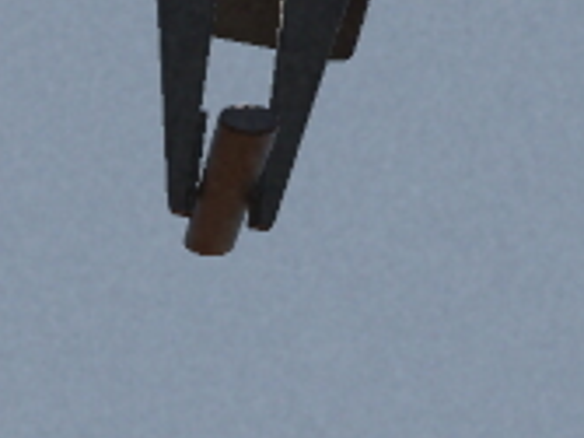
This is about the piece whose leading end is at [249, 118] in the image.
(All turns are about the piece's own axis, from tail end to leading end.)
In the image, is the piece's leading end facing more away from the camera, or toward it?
Toward
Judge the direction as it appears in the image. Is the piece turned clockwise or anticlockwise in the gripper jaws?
Anticlockwise
